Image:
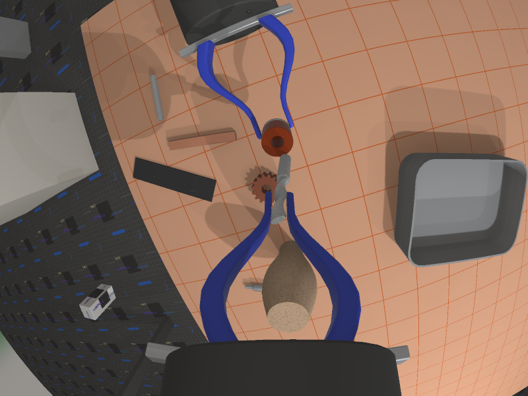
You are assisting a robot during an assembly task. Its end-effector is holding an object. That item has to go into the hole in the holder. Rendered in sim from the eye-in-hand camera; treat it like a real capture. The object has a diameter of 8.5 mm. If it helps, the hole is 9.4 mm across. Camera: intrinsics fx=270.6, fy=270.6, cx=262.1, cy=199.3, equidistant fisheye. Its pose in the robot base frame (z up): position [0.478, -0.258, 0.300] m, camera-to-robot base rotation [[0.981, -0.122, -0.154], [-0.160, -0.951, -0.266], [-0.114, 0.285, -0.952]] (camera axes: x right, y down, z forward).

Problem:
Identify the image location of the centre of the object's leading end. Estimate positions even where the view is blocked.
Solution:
(285, 158)
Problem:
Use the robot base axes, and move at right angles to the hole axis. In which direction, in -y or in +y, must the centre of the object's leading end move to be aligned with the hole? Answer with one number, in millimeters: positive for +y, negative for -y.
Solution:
12.4
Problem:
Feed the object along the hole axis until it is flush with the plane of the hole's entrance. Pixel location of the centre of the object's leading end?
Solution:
(285, 157)
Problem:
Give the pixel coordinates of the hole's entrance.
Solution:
(277, 142)
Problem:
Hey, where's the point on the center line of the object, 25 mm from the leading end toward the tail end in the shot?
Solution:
(283, 174)
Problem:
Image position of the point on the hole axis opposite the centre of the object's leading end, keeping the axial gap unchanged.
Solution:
(277, 143)
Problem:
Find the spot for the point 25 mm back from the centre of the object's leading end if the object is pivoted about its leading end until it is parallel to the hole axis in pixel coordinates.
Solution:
(287, 173)
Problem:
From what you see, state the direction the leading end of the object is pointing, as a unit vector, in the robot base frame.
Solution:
[0.06, 0.27, -0.96]
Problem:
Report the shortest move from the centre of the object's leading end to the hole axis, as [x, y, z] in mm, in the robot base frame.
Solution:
[-4.0, 12.4, 3.6]
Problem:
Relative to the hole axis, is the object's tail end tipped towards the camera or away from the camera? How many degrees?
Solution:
1° away
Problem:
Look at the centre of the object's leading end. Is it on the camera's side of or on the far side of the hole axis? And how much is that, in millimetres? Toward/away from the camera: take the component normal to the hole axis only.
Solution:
12.6 mm to the far side
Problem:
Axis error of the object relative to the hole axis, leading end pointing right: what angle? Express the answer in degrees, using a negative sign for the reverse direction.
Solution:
5
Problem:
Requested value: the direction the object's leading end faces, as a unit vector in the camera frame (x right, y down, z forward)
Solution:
[0.12, -0.54, 0.83]
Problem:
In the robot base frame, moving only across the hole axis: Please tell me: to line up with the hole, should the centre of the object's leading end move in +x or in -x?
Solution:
-x
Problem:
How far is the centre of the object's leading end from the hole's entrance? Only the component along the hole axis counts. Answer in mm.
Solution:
2.8 mm
